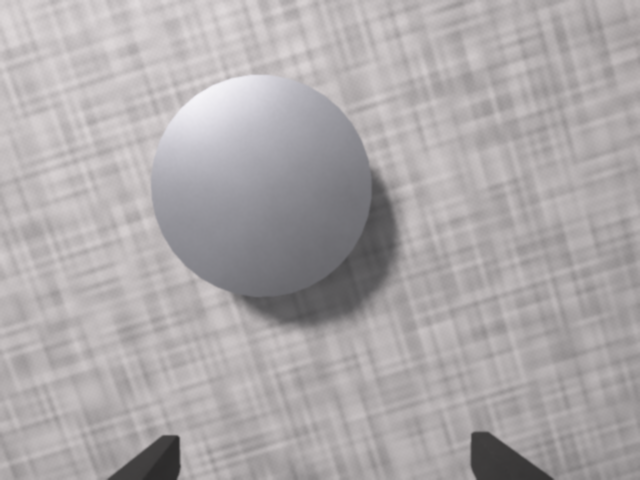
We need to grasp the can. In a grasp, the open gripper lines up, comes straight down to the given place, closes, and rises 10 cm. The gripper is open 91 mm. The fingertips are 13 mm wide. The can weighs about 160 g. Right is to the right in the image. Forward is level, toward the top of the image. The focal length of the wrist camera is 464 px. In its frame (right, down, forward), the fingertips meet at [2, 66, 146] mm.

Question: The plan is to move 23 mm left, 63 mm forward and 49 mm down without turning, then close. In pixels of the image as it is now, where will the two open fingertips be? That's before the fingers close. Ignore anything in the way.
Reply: [155, 240] and [379, 238]

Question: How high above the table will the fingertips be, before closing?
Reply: 26 mm

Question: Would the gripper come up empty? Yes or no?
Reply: No

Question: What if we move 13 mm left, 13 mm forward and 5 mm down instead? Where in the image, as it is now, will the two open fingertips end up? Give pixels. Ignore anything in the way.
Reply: [141, 404] and [424, 401]

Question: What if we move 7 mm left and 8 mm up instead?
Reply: [147, 467] and [455, 463]

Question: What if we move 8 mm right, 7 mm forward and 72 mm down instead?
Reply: [241, 355] and [436, 353]

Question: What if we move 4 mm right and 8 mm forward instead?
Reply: [194, 428] and [485, 424]

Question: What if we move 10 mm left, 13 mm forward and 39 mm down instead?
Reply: [183, 368] and [413, 365]

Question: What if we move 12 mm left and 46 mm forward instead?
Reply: [136, 308] and [434, 305]

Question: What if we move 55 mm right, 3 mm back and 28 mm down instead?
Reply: [348, 420] and [591, 417]
